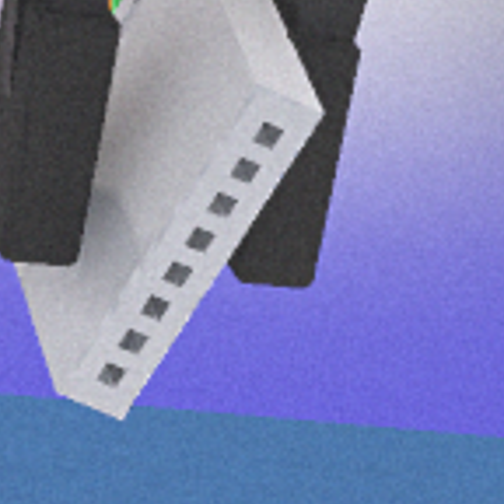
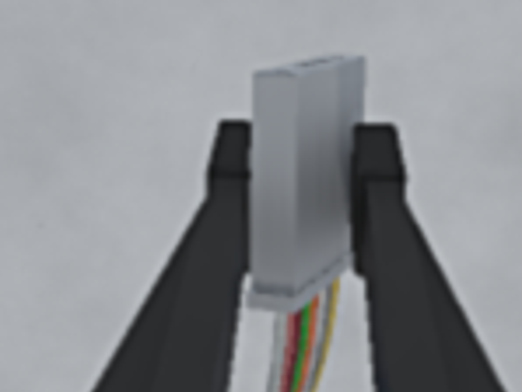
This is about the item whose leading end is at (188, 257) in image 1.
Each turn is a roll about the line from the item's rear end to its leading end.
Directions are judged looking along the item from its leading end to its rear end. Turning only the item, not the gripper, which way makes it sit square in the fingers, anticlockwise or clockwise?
anticlockwise
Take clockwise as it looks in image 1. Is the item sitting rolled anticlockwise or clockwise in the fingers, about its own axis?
clockwise
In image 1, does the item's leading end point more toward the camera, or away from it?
toward
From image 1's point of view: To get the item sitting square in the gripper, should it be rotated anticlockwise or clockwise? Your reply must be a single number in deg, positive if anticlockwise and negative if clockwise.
19.1
